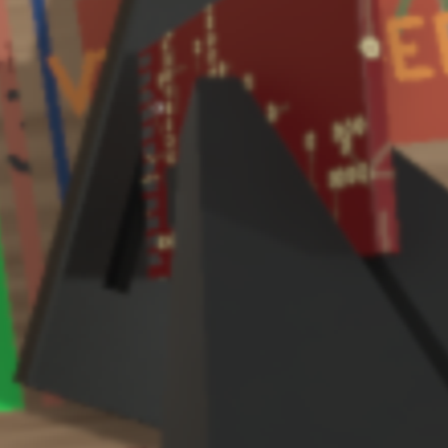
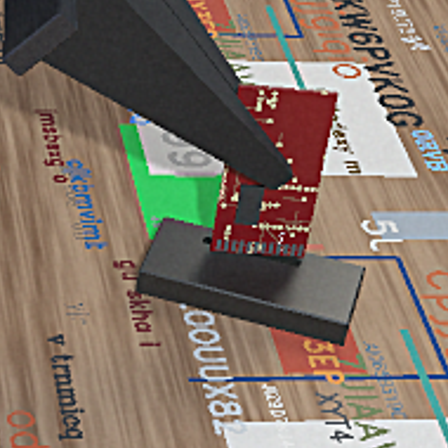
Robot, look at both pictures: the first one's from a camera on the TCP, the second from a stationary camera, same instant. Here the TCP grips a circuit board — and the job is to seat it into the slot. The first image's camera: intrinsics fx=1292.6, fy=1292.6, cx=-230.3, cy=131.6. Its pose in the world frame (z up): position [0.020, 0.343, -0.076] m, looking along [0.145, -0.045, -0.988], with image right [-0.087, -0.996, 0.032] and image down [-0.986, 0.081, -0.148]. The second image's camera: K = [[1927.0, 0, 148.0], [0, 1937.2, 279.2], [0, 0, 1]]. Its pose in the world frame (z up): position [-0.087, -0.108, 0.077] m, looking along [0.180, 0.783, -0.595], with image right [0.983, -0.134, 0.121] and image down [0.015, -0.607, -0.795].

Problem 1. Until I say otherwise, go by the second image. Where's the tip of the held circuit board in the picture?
(257, 252)
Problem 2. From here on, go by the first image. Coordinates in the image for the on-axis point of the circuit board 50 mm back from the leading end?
(370, 80)
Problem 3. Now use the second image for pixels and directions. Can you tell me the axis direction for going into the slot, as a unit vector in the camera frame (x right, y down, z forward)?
[-0.12, 0.79, 0.59]
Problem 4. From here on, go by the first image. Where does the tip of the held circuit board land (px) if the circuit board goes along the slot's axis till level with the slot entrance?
(150, 164)
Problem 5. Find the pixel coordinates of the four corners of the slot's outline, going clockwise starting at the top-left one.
(164, 61), (189, 69), (127, 295), (102, 287)
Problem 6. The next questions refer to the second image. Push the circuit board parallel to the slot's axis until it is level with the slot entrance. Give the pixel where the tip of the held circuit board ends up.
(256, 253)
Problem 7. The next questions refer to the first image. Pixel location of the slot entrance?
(146, 176)
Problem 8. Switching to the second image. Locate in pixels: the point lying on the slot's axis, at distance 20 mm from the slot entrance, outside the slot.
(263, 189)
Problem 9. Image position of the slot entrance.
(251, 251)
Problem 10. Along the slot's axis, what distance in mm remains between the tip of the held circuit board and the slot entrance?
0.2 mm
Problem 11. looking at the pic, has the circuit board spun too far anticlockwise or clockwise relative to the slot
anticlockwise
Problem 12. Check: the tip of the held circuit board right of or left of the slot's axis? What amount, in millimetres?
right, 1.4 mm
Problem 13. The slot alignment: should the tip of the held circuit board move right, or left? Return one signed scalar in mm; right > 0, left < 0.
-1.4
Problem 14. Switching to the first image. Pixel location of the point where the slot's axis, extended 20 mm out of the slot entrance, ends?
(213, 153)
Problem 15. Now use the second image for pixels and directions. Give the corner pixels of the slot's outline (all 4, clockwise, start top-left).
(204, 236), (301, 261), (299, 267), (202, 242)
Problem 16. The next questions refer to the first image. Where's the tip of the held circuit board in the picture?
(150, 164)
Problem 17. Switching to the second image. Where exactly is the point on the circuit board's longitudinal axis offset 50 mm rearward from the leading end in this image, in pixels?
(287, 91)
